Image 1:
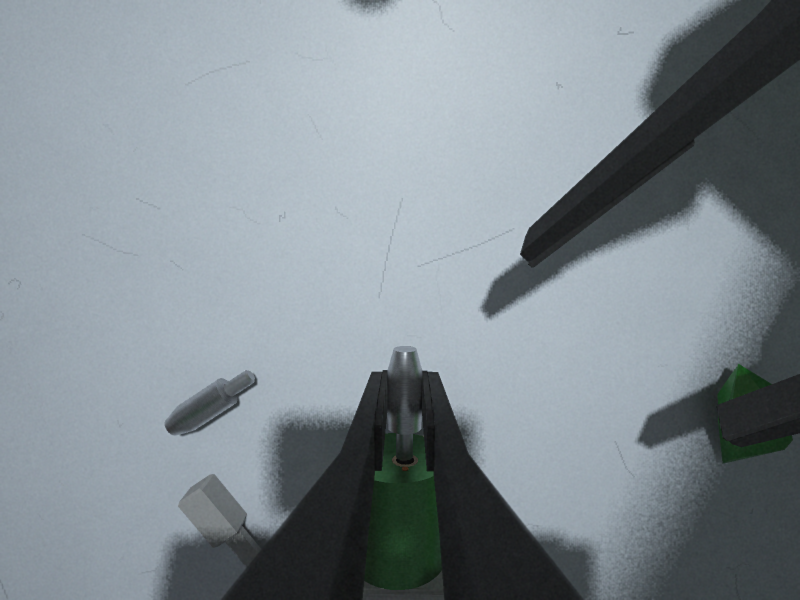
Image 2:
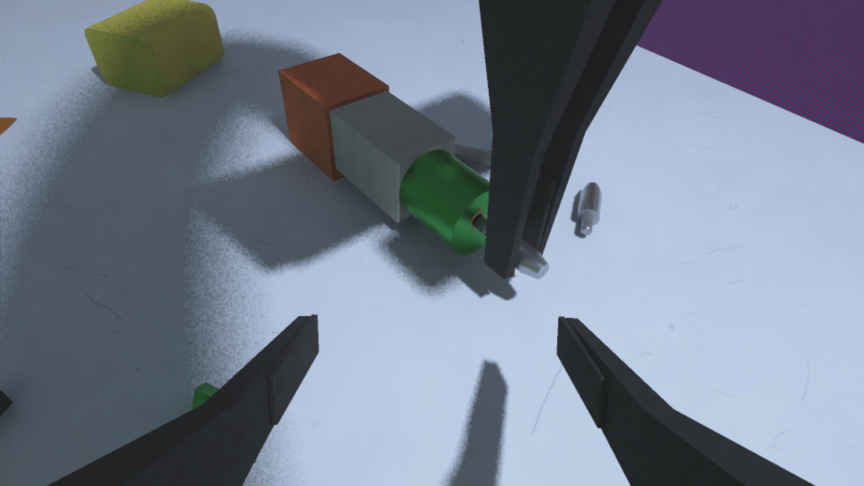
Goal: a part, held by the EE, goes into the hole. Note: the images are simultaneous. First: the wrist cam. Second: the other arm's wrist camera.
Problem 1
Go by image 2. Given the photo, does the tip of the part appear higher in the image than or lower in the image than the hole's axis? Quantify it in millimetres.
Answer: 0 mm
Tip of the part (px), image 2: (477, 221)
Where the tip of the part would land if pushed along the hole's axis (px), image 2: (477, 221)
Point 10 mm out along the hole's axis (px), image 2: (494, 232)
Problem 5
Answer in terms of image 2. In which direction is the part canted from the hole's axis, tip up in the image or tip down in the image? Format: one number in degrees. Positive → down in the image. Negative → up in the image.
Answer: 0.0
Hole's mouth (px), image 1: (405, 460)
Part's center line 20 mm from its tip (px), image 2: (511, 247)
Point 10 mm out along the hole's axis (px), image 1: (405, 431)
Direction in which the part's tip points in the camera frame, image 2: [-0.63, -0.55, 0.54]
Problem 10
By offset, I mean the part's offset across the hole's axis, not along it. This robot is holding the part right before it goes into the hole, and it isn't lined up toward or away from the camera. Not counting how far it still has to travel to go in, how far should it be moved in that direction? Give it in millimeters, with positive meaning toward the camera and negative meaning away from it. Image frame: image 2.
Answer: +1 mm
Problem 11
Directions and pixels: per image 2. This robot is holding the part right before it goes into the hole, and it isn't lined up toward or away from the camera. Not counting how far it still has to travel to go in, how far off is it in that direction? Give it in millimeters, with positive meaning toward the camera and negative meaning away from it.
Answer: -1 mm
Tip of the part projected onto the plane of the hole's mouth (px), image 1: (404, 458)
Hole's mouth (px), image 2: (477, 219)
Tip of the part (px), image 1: (404, 458)
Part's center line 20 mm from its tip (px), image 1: (404, 400)
